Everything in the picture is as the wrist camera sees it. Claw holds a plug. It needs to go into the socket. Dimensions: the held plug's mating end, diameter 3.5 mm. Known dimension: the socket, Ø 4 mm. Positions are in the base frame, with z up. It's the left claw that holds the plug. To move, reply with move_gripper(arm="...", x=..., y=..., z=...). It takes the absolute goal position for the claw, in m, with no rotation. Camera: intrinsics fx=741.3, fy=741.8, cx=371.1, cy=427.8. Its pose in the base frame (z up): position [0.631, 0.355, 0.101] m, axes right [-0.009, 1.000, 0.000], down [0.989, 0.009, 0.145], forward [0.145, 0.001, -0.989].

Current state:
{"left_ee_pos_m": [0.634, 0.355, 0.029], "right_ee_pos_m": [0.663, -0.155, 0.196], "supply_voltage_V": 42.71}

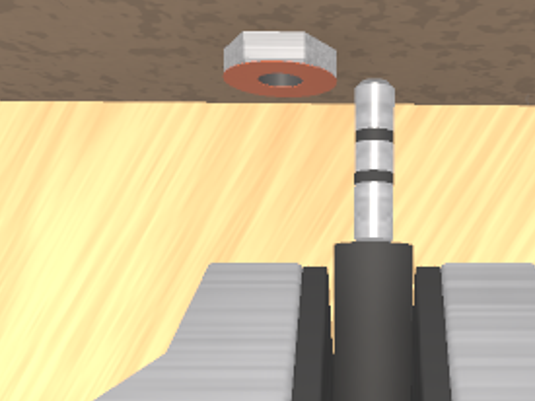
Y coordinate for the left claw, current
0.355

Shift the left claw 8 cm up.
move_gripper(arm="left", x=0.634, y=0.355, z=0.109)
